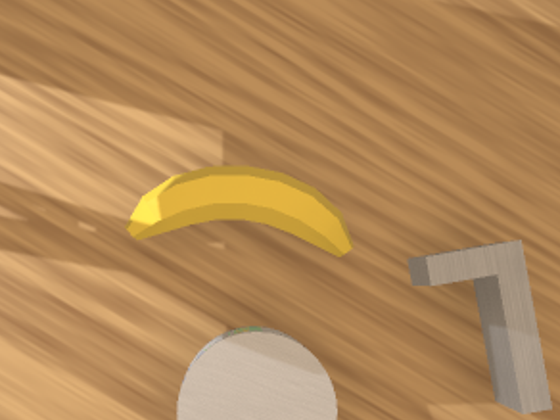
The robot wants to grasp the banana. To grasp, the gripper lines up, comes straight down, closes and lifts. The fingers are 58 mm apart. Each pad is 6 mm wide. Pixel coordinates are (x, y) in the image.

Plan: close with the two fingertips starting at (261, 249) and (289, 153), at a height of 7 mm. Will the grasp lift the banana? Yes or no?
Yes
